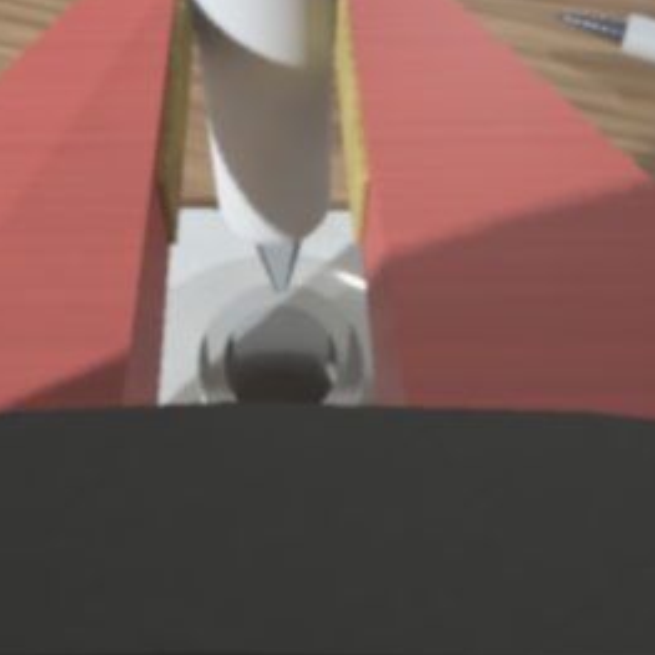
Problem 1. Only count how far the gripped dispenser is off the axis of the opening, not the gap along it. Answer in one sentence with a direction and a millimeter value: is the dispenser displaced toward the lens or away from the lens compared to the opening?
It is displaced 6 mm away from the lens.
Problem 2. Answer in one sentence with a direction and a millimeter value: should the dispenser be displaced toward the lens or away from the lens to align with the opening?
It should be displaced 6 mm toward the lens.
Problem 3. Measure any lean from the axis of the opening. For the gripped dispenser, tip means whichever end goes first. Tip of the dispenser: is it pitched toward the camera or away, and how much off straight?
Away, 2°
